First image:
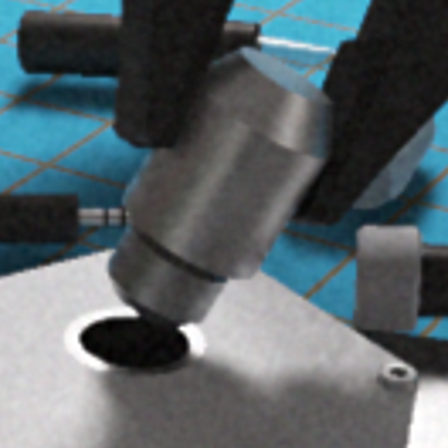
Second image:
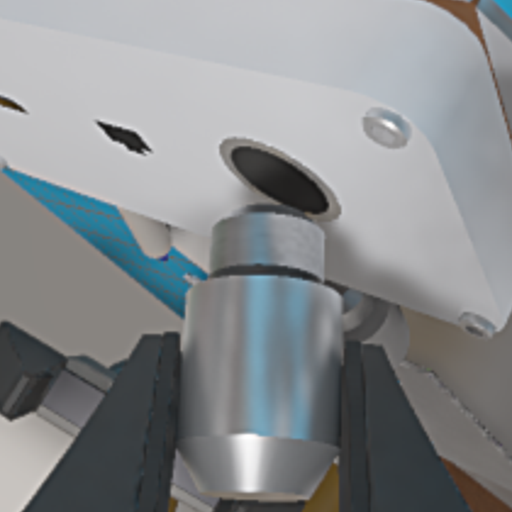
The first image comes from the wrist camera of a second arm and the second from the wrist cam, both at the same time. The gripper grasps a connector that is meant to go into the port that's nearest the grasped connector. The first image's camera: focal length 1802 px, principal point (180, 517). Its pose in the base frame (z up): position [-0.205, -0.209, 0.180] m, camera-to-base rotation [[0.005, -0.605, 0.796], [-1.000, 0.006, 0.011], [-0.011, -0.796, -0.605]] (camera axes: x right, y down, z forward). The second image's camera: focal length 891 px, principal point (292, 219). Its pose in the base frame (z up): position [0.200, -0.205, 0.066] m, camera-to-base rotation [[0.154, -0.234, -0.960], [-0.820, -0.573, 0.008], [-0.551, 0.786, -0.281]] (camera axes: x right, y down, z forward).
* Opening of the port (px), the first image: (134, 341)
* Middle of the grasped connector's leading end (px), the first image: (147, 304)
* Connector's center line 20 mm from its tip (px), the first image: (207, 205)
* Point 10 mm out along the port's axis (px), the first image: (137, 288)
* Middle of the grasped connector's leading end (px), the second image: (268, 219)
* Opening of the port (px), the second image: (279, 181)
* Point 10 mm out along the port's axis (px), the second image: (250, 229)
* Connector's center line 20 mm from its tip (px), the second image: (263, 335)
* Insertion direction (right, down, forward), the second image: [0.48, -0.81, 0.33]
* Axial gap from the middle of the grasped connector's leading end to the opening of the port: 6.9 mm
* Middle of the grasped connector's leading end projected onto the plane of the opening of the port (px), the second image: (288, 185)
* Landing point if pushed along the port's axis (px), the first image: (145, 340)
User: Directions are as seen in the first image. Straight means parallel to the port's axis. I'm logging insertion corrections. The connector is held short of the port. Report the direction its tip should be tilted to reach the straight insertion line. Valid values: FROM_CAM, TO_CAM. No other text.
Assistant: FROM_CAM
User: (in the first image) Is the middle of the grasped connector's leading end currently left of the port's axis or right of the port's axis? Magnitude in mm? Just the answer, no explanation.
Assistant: 1.8 mm right
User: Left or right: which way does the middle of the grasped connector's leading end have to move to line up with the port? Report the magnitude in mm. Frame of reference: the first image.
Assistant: 1.8 mm left
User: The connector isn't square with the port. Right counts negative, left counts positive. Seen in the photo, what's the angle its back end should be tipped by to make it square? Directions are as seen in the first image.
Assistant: 26°
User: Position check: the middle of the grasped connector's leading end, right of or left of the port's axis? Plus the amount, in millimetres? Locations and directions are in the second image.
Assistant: 1.8 mm right
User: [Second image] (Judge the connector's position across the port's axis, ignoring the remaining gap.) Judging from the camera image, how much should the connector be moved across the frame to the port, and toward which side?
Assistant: 1.8 mm toward the left
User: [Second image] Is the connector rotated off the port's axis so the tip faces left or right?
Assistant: Left
